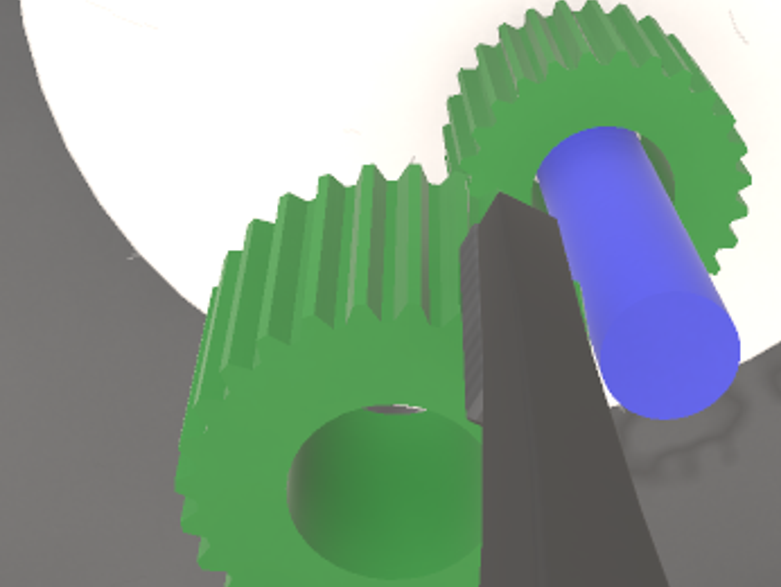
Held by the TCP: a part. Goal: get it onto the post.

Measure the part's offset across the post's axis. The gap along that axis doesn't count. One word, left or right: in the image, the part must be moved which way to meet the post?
right
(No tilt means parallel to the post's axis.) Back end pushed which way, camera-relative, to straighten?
Toward the camera.
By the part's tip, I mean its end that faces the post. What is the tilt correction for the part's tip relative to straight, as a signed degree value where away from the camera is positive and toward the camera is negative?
+5.0°
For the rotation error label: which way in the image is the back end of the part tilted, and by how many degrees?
Left, 4.1°
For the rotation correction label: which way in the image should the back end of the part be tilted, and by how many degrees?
Right, 4.1°
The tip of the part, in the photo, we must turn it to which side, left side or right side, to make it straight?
left
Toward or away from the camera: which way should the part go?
Away from the camera
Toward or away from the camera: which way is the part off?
Toward the camera
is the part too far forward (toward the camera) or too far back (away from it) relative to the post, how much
too far forward, 8.7 mm
